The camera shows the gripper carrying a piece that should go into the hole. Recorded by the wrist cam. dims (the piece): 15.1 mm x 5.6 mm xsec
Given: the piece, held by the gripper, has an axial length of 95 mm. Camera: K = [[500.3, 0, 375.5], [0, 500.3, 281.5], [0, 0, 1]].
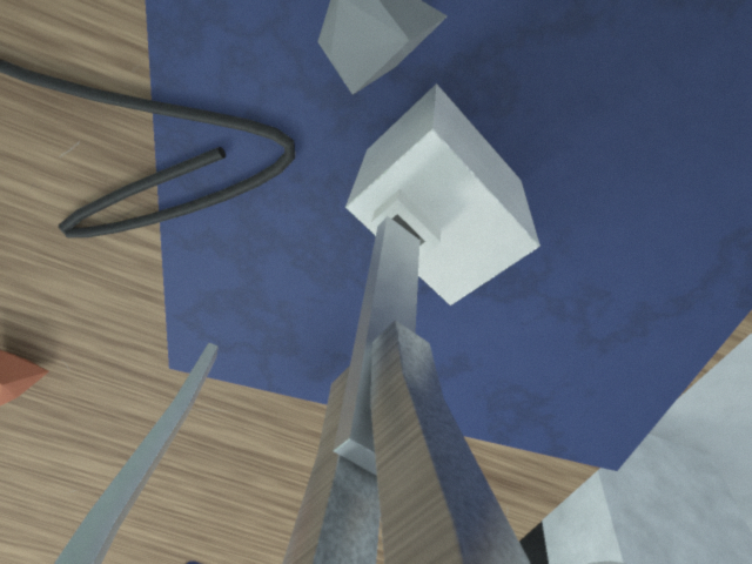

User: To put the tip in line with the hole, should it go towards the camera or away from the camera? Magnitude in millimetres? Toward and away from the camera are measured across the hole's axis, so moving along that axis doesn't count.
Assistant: 2 mm away
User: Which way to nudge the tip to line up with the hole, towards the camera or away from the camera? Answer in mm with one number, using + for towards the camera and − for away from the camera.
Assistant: -2
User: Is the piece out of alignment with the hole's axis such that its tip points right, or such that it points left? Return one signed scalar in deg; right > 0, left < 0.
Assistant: -1.3
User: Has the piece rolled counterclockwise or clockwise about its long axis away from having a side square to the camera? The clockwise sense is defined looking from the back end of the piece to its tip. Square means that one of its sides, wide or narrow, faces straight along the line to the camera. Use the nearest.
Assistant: clockwise
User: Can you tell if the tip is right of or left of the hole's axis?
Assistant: left
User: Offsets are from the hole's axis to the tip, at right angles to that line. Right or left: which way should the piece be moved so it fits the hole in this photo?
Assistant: right
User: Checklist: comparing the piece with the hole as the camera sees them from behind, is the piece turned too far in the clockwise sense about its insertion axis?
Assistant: No
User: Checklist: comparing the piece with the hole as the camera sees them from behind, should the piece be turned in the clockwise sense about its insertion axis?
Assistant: Yes
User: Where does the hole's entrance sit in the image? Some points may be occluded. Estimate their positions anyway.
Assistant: (406, 232)
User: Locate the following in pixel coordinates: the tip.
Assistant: (398, 233)
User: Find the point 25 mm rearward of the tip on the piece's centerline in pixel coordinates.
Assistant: (394, 271)
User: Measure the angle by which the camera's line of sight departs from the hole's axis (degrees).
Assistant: 29.3
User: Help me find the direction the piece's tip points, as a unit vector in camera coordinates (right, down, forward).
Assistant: [0.10, -0.57, 0.82]
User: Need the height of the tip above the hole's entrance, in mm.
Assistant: 6
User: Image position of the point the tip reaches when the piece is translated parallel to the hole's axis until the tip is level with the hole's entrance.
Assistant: (400, 225)
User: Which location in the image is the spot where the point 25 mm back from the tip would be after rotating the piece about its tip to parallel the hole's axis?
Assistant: (392, 271)
